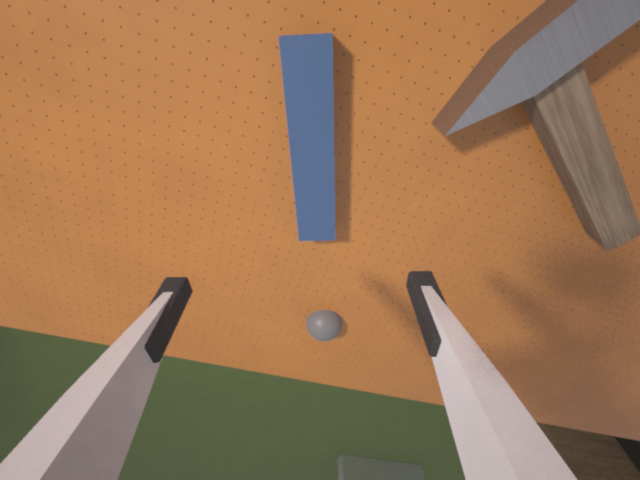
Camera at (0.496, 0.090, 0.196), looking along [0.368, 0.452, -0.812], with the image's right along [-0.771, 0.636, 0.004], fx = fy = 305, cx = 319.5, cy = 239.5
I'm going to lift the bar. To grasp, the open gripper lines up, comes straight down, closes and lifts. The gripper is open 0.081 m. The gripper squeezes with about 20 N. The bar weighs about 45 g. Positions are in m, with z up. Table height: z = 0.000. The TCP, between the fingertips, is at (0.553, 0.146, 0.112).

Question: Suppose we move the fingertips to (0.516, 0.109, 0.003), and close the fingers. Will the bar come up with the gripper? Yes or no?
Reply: Yes

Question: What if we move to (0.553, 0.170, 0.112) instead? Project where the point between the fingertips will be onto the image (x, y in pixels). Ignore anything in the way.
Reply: (337, 314)

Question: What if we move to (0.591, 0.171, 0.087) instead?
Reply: (277, 309)
